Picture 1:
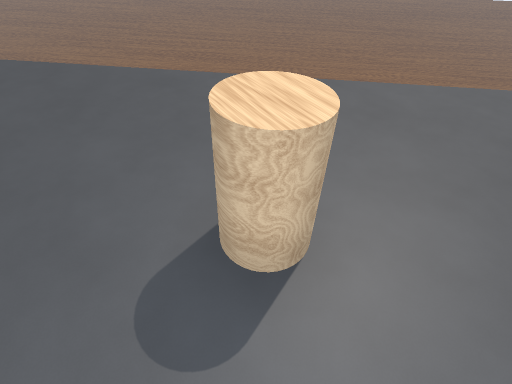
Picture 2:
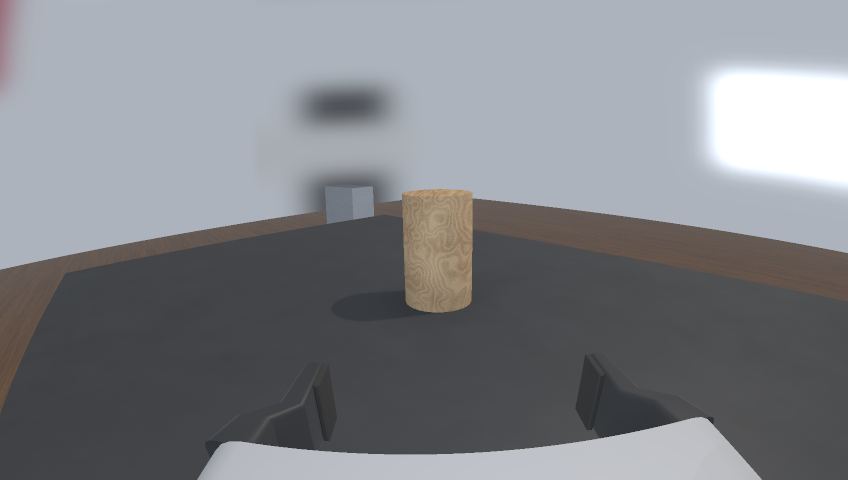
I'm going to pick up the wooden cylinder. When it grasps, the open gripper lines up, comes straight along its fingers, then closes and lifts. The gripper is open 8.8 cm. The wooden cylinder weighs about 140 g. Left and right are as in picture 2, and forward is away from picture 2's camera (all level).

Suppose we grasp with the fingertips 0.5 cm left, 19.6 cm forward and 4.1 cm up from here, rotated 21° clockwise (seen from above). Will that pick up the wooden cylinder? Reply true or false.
true
